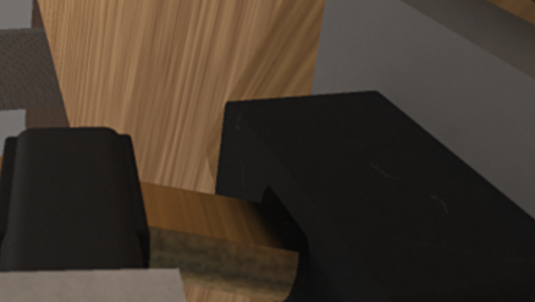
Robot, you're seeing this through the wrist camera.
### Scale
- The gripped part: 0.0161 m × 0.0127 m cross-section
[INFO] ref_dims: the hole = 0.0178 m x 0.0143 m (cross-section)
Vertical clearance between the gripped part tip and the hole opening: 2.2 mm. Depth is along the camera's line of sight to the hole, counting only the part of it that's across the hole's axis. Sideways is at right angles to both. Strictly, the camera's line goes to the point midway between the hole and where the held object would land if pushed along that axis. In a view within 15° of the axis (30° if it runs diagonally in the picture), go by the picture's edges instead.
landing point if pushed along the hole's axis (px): [294, 249]
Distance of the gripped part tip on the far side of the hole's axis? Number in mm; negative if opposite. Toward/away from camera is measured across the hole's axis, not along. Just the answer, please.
-3
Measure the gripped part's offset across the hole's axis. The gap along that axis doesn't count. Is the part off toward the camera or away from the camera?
toward the camera
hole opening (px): [283, 234]
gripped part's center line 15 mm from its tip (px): [198, 236]
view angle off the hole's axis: 64 degrees
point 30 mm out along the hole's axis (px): [122, 253]
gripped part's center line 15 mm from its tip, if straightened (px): [201, 261]
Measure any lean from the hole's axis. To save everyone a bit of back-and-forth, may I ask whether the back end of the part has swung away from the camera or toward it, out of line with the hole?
Away
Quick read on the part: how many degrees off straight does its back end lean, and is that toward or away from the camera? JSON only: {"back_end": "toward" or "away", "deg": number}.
{"back_end": "away", "deg": 4}
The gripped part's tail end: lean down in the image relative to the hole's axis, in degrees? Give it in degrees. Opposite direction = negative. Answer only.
-15
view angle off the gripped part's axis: 69 degrees
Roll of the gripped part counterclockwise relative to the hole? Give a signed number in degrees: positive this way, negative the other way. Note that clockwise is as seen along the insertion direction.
4
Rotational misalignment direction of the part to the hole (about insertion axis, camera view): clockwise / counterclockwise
counterclockwise
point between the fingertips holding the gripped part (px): [69, 210]
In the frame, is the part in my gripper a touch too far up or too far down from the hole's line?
down
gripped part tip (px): [282, 251]
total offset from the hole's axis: 4 mm
